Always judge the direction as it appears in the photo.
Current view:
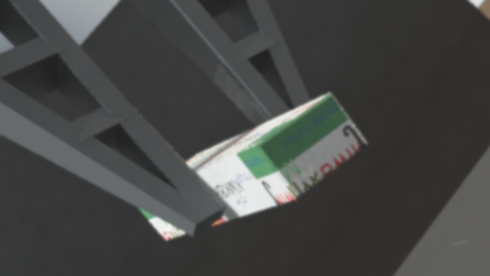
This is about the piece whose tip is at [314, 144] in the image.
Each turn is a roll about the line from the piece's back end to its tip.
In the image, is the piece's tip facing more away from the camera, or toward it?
Toward
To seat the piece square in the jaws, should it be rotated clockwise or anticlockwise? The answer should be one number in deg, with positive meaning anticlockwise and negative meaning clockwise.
-5
